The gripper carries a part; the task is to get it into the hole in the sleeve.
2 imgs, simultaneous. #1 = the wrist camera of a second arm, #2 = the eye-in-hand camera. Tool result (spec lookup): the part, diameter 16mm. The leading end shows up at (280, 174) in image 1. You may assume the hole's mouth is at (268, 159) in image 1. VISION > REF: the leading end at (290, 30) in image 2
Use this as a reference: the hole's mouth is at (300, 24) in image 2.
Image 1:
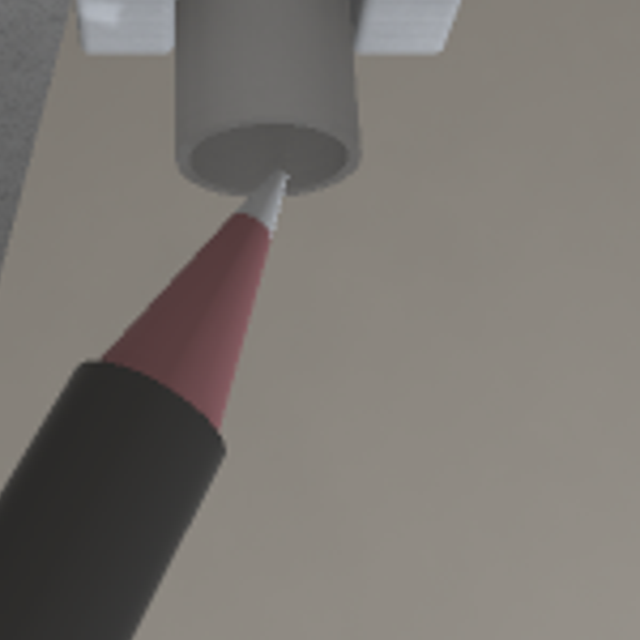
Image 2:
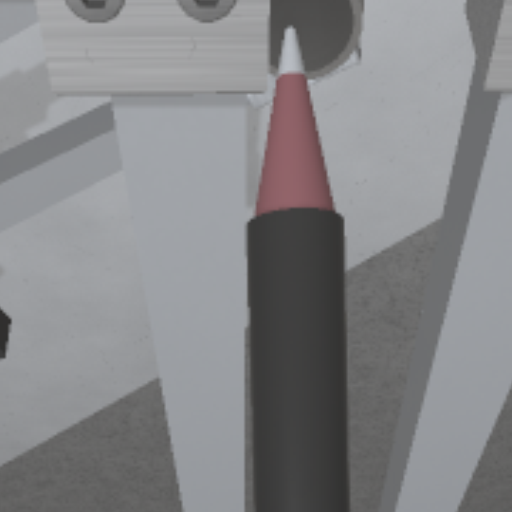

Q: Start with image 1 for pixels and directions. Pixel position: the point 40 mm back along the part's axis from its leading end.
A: (94, 511)

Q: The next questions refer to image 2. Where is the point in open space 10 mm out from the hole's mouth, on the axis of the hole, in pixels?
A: (297, 67)

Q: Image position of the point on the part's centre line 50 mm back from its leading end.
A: (297, 350)

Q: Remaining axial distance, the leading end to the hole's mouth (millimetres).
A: 2 mm

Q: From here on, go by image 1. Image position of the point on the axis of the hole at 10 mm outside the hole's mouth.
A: (272, 247)

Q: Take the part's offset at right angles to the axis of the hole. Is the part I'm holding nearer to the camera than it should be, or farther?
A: It's nearer than it should be.

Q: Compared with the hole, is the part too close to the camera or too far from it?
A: Too close

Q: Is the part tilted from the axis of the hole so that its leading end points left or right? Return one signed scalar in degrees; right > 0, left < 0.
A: 26

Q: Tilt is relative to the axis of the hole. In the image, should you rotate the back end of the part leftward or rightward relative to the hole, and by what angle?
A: Rightward, 26°

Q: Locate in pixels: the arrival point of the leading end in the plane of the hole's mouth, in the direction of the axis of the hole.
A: (279, 155)

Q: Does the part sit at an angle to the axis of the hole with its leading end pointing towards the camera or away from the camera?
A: away

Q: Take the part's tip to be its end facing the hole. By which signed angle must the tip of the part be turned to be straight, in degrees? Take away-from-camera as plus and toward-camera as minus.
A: -11°

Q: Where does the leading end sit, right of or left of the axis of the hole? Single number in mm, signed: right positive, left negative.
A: 1

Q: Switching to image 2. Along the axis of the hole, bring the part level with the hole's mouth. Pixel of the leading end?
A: (290, 20)
